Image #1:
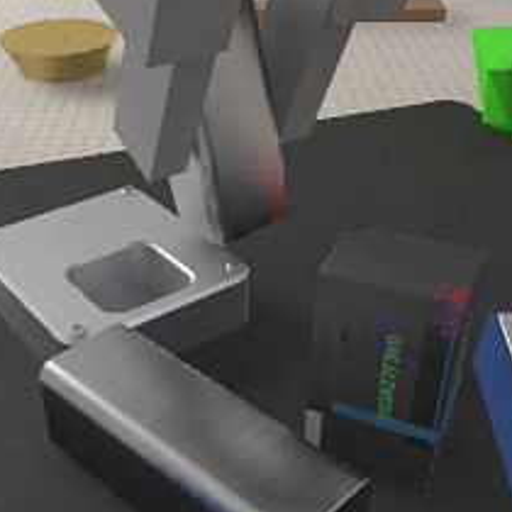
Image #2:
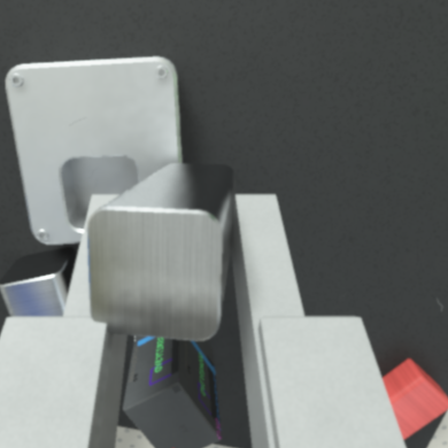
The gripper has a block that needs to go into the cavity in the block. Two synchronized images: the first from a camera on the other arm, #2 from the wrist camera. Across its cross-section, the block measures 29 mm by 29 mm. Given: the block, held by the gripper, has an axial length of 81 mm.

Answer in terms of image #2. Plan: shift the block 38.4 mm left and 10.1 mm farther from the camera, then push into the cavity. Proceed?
Not yet. Tilt the block's back end 10.3° right and 5.1° farther from the camera, pivoting on its tip. Twist it 3.0° counterclockwise, as seen from its back end. Then make that move, and push it straight in.
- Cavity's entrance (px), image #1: (129, 275)
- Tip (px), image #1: (235, 216)
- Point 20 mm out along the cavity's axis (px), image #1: (123, 217)
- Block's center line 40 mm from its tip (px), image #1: (208, 97)
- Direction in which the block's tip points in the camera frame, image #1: [0.21, 0.79, 0.57]
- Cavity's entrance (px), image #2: (101, 194)
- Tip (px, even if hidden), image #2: (198, 200)
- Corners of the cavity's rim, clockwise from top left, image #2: (58, 159), (135, 155), (142, 227), (68, 231)
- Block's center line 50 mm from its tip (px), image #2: (177, 235)
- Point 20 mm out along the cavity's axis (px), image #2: (91, 211)
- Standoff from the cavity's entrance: 8.1 mm
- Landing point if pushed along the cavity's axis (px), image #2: (197, 193)
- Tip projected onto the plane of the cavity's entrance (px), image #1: (235, 237)
